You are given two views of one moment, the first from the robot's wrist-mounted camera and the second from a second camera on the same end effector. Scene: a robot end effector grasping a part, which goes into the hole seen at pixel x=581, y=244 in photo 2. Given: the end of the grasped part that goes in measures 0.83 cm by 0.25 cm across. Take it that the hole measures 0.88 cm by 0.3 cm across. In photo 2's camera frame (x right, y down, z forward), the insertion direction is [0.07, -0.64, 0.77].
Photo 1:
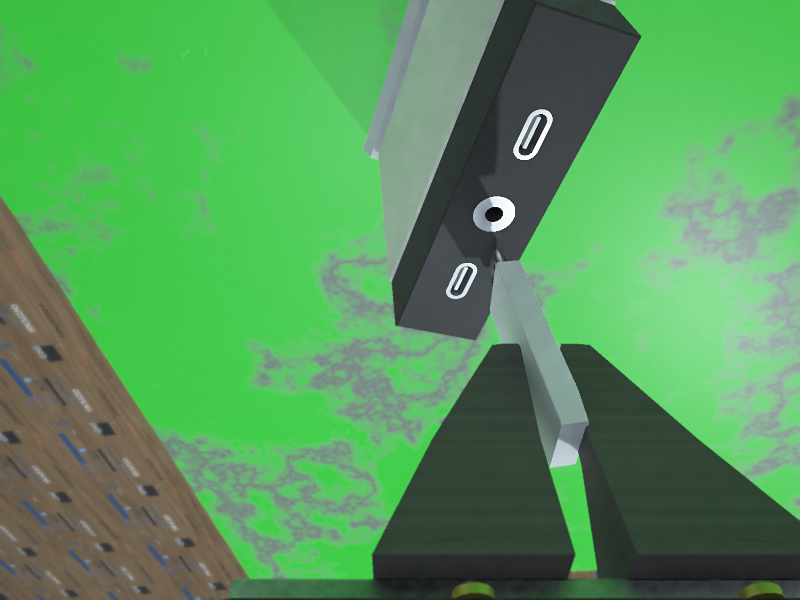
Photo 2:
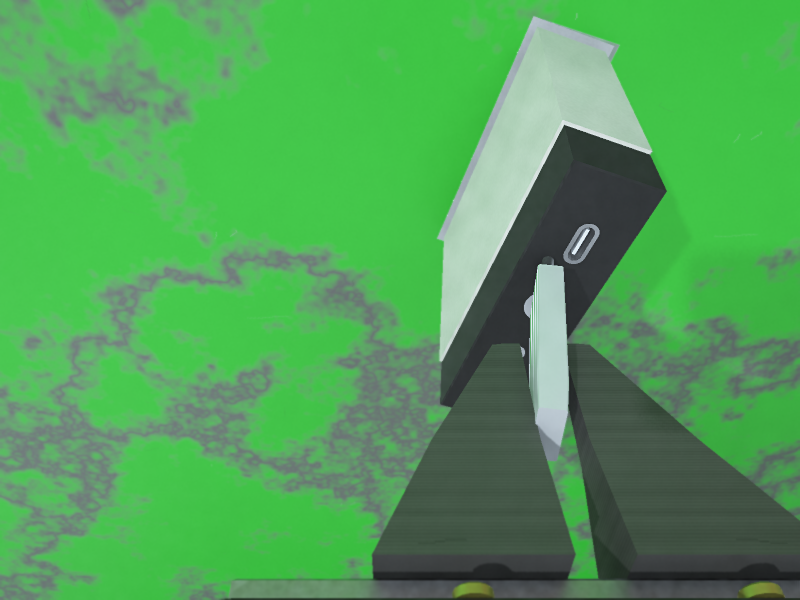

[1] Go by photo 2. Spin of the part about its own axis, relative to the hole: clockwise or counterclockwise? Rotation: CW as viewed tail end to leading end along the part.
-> counterclockwise
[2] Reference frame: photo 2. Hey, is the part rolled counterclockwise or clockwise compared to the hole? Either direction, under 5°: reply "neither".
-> counterclockwise
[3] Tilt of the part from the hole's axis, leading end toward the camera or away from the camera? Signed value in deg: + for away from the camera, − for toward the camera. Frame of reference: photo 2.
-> 3
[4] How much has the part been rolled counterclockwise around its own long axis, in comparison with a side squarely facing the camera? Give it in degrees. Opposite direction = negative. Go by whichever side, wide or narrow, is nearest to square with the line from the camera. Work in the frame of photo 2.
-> -8
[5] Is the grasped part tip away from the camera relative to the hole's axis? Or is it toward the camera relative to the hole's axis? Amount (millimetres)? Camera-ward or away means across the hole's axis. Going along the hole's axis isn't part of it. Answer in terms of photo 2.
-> away, 3.9 mm
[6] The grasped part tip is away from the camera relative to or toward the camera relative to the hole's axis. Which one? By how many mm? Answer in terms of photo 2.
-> away, 3.9 mm
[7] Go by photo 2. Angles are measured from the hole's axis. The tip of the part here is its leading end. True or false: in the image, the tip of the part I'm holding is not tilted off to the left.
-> True
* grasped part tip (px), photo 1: [495, 263]
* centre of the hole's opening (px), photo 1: [461, 281]
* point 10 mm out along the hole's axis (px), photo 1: [467, 311]
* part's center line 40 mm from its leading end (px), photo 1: [555, 413]
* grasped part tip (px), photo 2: [546, 271]
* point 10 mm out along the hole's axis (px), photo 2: [587, 272]
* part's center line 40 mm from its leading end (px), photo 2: [547, 405]
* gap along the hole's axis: 1.8 mm
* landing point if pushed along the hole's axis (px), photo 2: [545, 266]
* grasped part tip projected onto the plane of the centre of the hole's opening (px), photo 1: [493, 257]
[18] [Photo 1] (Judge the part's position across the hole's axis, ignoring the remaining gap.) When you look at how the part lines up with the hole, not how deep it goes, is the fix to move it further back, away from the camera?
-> Yes
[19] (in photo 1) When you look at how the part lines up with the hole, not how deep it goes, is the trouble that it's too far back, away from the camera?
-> No
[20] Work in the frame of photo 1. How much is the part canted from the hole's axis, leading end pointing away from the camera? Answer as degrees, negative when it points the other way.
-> -3
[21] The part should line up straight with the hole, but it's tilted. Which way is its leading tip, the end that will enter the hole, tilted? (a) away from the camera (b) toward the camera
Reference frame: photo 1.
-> b
